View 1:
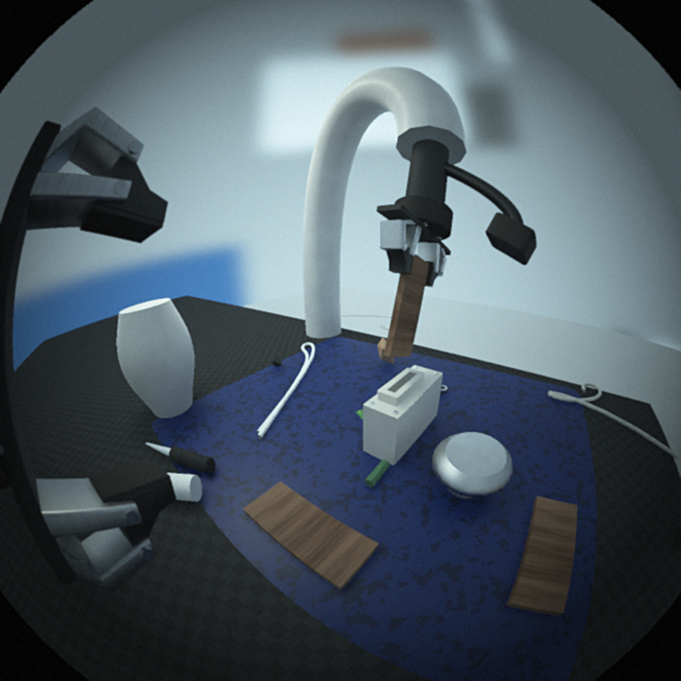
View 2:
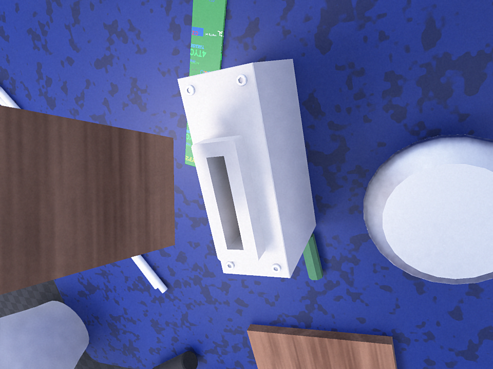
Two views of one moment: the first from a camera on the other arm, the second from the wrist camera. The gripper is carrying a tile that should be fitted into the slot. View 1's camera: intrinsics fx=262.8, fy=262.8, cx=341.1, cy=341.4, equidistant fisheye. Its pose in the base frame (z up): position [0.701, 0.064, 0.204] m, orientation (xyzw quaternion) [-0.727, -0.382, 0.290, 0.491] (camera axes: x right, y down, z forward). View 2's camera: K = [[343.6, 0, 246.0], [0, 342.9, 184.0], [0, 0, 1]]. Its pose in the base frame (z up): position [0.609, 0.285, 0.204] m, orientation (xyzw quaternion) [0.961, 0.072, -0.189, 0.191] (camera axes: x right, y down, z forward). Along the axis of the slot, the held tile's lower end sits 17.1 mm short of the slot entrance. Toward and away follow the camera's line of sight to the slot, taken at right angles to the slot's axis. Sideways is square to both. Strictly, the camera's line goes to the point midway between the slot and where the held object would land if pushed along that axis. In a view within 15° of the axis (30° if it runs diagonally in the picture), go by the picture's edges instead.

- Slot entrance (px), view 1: (402, 381)
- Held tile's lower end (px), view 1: (397, 356)
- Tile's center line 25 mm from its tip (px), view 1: (403, 330)
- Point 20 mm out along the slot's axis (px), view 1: (404, 361)
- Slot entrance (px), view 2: (225, 205)
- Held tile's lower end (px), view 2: (167, 191)
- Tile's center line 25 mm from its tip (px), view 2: (119, 193)
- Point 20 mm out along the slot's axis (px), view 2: (202, 226)
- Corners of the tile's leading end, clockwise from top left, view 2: (159, 139), (173, 137), (175, 244), (161, 243)
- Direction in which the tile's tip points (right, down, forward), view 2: [0.41, -0.01, 0.91]
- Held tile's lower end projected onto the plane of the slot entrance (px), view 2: (190, 177)
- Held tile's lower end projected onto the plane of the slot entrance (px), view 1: (397, 371)
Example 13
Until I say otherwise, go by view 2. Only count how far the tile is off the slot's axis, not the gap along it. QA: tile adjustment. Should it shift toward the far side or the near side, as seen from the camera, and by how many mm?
Near side, 6.1 mm
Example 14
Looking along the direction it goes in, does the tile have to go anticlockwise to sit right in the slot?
Yes
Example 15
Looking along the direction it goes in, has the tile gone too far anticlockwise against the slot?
No
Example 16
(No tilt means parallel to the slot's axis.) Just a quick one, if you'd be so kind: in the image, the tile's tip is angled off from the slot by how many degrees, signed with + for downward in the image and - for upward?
+16°
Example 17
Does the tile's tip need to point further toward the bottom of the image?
No
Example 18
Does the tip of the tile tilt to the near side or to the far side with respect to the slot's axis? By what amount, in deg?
11° to the far side
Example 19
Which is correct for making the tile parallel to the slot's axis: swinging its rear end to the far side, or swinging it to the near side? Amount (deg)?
11° to the far side
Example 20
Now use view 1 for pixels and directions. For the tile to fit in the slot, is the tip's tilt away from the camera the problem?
No
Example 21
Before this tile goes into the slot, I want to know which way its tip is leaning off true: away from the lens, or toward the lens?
Toward the lens
